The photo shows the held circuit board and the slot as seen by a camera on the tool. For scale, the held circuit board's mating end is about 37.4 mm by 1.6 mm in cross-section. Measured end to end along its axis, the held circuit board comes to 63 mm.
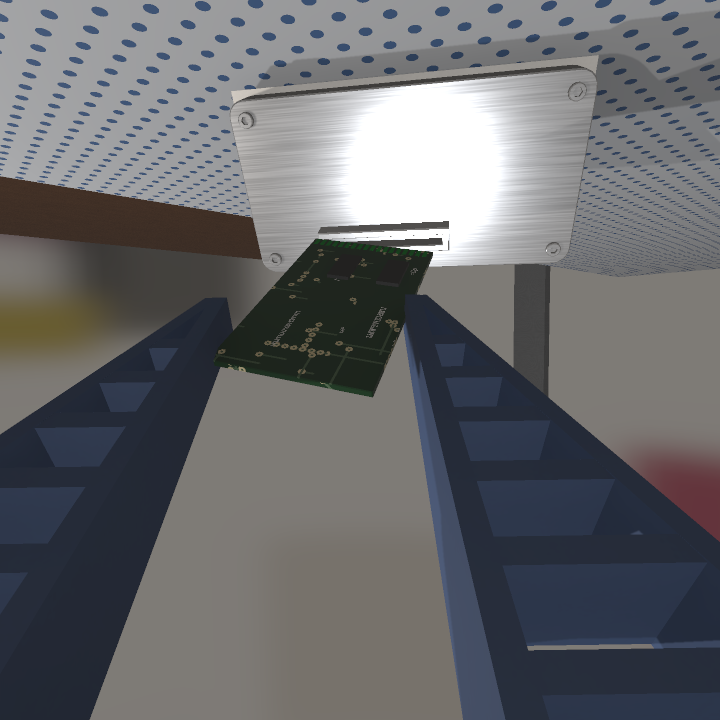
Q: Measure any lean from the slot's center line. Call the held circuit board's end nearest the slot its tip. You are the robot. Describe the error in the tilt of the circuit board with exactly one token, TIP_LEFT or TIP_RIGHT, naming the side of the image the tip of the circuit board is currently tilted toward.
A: TIP_RIGHT
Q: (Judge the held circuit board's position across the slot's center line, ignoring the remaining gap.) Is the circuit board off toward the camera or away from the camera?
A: toward the camera
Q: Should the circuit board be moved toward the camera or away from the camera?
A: away from the camera
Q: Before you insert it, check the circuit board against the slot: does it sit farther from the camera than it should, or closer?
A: Closer
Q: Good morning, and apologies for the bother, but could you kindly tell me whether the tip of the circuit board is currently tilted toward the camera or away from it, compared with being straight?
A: Toward
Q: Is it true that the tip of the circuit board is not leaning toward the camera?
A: No
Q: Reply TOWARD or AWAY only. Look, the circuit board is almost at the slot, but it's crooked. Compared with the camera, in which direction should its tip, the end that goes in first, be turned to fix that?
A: AWAY
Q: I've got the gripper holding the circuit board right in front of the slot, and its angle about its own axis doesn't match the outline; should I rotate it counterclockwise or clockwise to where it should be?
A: Rotate it 5° counterclockwise.
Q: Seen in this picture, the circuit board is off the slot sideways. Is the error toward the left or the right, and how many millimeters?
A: Toward the left, 2.7 mm
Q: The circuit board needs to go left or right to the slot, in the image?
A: Right
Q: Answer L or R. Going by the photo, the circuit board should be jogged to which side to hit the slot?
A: R
